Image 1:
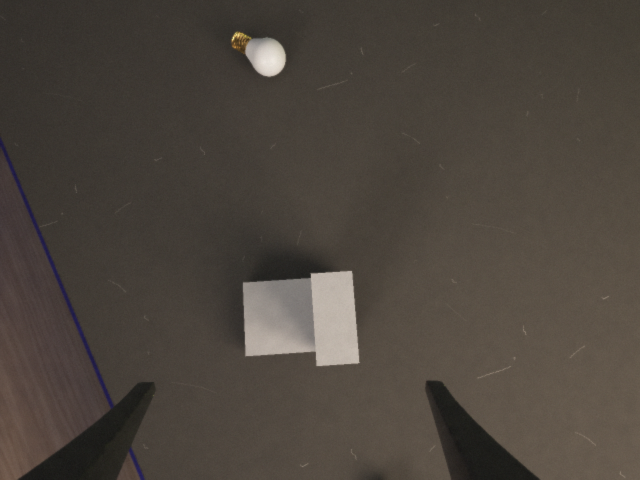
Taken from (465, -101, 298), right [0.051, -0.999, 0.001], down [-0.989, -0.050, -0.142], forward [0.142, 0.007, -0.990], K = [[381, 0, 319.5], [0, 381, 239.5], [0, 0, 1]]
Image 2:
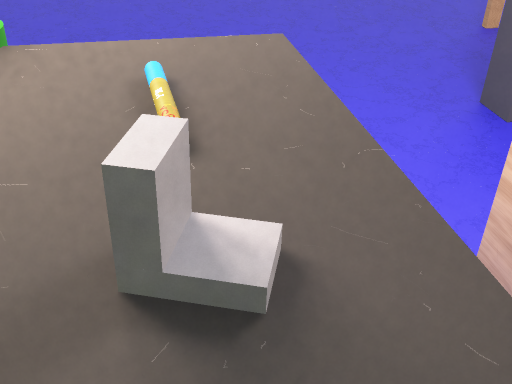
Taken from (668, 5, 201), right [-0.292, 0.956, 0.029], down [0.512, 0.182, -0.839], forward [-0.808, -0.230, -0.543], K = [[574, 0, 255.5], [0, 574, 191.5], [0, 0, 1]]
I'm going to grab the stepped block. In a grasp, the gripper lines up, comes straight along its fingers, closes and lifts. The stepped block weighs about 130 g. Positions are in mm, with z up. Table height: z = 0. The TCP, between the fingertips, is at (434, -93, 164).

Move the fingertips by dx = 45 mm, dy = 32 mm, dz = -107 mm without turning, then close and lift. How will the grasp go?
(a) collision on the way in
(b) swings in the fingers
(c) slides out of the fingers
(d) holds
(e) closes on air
a

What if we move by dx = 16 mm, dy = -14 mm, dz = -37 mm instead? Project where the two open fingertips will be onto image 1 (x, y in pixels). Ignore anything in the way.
(228, 329) and (435, 328)

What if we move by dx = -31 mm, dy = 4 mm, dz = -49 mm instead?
(184, 430) and (384, 429)

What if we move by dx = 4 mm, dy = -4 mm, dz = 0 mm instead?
(168, 373) and (437, 371)

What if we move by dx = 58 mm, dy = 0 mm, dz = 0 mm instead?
(173, 218) and (427, 217)

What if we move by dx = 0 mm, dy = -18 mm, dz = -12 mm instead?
(217, 381) and (465, 380)

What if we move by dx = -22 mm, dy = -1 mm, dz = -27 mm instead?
(180, 427) and (408, 426)

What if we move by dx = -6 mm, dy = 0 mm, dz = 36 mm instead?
(88, 446) and (466, 444)
